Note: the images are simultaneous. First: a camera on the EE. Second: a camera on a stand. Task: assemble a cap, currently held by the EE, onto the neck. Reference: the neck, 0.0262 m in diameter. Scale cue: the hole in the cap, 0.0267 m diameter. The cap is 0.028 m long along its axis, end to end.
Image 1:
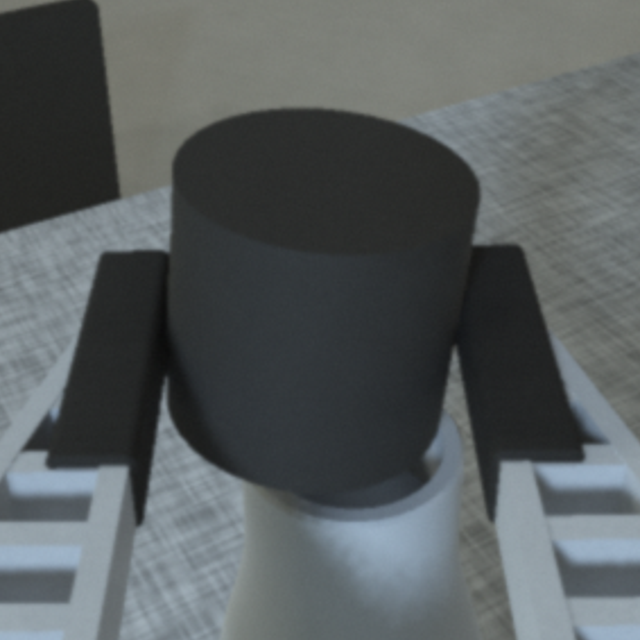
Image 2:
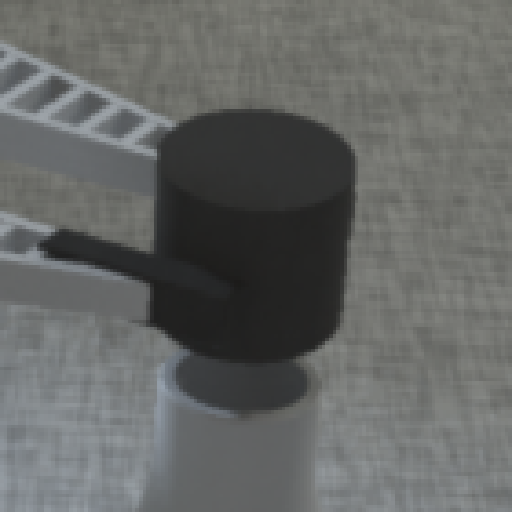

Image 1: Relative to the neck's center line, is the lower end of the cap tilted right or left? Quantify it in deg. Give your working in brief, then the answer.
Lower end at [303, 397]
20 mm back along its center line: [319, 242]
If it were straight, that would be at [300, 245]
The difference has a component of 19.2 px right
At about 9.85 px/mm, that's 19.2 / 9.85 = 1.9 mm
Its back end leans asin(1.9 / 20) = 5° that way, so its lower end points left
So: Left, 5°
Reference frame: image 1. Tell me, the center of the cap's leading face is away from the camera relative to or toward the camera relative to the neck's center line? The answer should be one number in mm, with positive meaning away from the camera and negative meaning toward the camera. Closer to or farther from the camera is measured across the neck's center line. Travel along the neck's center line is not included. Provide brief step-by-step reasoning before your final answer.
Image 1: lower end at [303, 397], neck at [351, 440]
Image 2: lower end at [245, 309], neck at [241, 378]
Let g be the gap along the axis, d the offset away from image 1's camera, and s the offset to the right in image 1
s ≈ -5.4 mm
In image 1 it looks 4.5 mm out along the axis: 0.73 g + 0.68 d + 0.02 s = 4.5
In image 2 it looks 10.8 mm out along the axis: 0.87 g - 0.21 d - 0.45 s = 10.8
Solving: g = 8.9 mm, d = -2.8 mm
So: -2.8
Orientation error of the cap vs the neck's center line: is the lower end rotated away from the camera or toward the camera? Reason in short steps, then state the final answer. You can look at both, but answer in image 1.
If it were straight, the cap would be seen about 49° from end-on
It's seen about 51° from end-on
Its back end leans 51 - 49 = 2° away from the camera, so its lower end points toward the camera
So: Toward
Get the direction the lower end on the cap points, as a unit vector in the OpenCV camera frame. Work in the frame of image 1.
[-0.08, 0.87, 0.49]
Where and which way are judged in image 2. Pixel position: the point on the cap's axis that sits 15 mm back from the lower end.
[251, 229]
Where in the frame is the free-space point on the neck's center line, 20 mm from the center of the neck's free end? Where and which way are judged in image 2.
[251, 265]
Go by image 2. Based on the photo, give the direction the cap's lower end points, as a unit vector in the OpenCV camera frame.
[-0.05, 0.82, 0.58]
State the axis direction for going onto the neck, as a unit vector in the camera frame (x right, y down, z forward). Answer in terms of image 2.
[-0.07, 0.87, 0.49]
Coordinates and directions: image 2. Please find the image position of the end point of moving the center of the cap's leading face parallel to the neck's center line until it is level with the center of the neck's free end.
[241, 359]
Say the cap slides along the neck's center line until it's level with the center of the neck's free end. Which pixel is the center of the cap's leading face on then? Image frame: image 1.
[304, 457]
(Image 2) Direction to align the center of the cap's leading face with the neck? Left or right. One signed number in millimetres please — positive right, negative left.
0.3
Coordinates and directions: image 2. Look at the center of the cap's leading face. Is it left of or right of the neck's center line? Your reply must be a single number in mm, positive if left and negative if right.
0.3
